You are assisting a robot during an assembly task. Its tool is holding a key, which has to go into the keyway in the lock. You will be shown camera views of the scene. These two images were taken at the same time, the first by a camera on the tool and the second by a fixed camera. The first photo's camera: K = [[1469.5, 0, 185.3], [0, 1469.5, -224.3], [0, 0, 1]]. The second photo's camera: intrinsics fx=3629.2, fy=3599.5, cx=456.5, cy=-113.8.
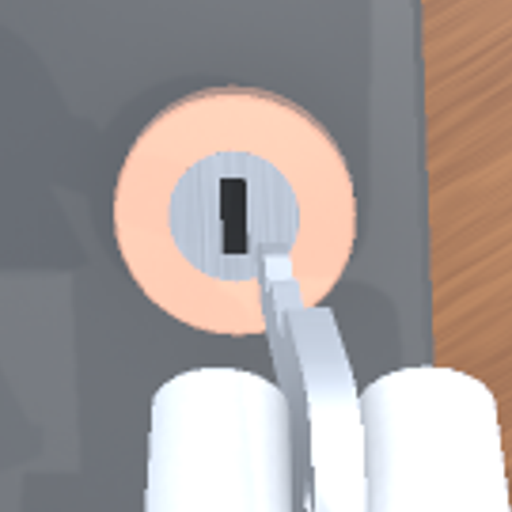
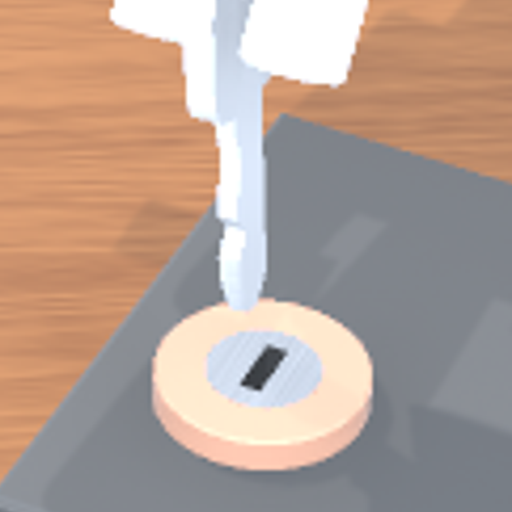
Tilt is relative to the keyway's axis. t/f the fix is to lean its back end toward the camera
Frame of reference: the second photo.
true
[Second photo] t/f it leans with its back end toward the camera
false
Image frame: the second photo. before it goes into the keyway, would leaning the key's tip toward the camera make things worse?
yes
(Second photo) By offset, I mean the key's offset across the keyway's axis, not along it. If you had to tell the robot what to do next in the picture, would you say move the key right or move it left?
I'd say move it right.
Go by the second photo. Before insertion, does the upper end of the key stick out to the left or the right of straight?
left
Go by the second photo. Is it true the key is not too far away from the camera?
No
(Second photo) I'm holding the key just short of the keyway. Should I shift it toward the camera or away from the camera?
I should shift it toward the camera.
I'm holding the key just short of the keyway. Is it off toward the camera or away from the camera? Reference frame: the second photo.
It's off away from the camera.
